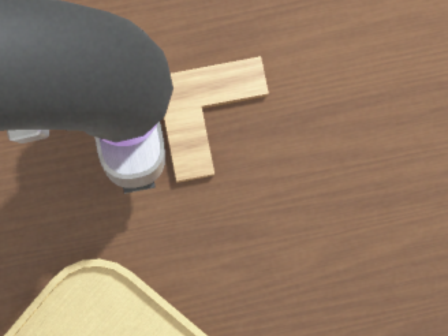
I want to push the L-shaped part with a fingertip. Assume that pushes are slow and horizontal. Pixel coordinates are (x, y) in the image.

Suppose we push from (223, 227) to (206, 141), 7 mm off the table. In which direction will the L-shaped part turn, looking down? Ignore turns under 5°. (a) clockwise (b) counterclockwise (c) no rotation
c

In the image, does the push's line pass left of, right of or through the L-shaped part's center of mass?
Through it

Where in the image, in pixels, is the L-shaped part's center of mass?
(203, 109)

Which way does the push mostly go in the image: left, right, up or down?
up
